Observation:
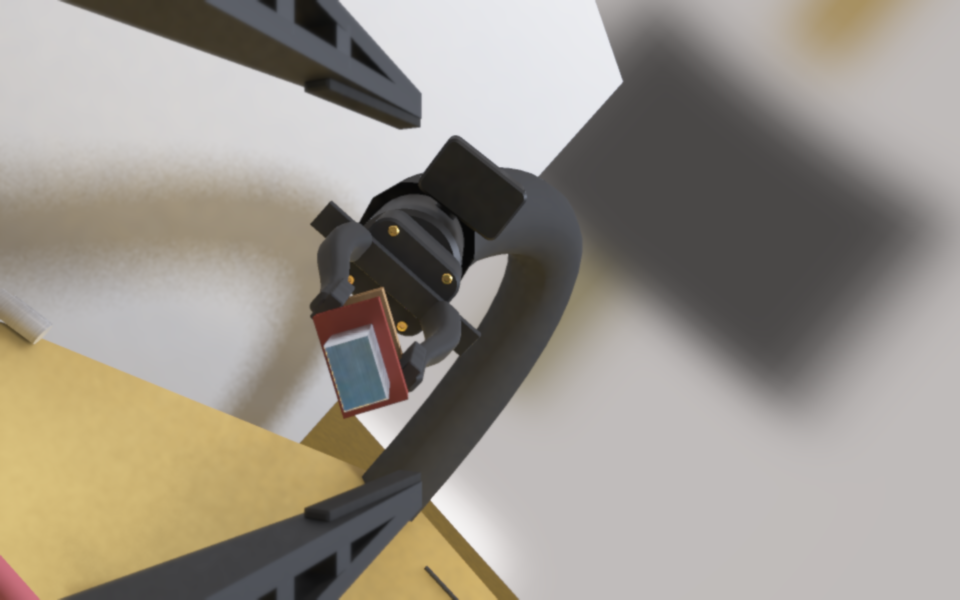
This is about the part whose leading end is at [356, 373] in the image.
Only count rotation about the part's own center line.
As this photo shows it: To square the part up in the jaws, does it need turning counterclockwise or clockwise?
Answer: counterclockwise
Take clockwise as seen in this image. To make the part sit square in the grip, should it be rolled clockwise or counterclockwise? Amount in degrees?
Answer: counterclockwise, 32°
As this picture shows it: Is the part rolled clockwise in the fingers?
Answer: yes
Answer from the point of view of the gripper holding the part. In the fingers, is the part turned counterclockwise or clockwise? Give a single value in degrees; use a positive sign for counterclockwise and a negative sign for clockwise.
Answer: 32
